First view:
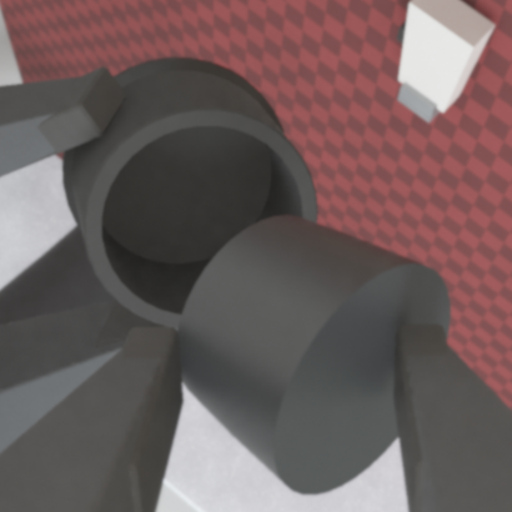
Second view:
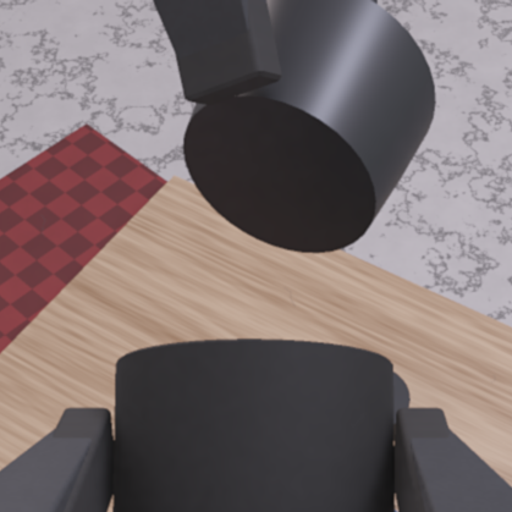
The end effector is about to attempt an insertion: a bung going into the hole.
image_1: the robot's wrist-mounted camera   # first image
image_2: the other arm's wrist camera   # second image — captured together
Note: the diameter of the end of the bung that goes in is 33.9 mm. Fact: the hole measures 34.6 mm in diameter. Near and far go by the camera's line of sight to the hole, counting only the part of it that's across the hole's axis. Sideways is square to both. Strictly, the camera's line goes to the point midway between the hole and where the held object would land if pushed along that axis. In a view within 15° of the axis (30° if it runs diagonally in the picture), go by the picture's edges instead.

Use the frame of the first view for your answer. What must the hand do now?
Tilt the bung's back end 24 deg left and 19 deg closer to the camera, pivoting on its leading end. Shift the bung 1.2 mm left and 3.1 mm closer to the camera. Then guide it straight in.
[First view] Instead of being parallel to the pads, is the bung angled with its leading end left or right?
Left
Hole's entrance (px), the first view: (204, 225)
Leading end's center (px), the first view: (256, 312)
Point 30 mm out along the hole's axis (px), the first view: (244, 304)
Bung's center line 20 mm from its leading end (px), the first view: (355, 375)
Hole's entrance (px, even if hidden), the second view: (255, 365)
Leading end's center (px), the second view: (277, 180)
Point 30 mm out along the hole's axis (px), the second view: (256, 168)
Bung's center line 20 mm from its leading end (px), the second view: (322, 93)
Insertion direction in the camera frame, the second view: [0.00, 1.00, -0.10]
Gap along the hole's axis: 28.3 mm
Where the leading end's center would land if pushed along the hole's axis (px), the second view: (277, 366)
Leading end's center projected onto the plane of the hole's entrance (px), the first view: (218, 237)
